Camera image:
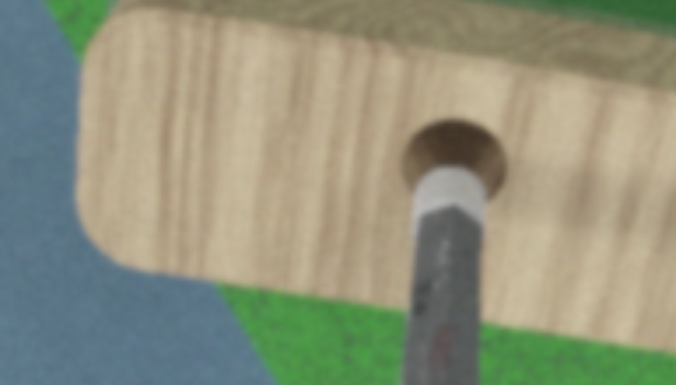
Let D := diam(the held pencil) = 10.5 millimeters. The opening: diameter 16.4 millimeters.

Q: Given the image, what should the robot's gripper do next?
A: It's lined up and straight, so slide it straight in.

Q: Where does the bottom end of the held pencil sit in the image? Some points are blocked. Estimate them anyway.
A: (450, 195)

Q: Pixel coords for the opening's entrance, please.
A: (454, 166)

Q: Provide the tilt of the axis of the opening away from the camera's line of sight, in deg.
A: 27.2

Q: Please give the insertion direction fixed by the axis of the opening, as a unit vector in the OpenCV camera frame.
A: [0.00, -0.59, 0.81]

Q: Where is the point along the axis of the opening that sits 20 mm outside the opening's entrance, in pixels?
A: (450, 231)

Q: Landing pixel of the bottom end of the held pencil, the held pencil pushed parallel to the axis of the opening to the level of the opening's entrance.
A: (452, 176)

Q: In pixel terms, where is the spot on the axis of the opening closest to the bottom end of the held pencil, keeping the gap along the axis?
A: (453, 184)

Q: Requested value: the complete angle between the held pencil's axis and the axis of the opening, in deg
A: 0.0
